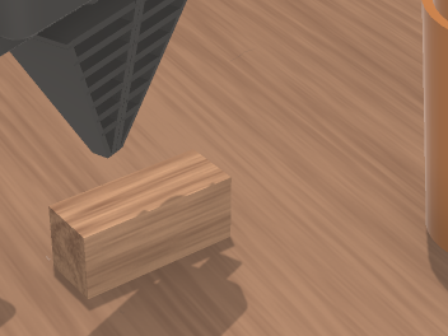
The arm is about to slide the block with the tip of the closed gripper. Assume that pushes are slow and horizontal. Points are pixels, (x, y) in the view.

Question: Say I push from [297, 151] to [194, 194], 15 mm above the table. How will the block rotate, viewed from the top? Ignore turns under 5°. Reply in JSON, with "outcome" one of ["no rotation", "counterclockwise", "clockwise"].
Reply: {"outcome": "no rotation"}
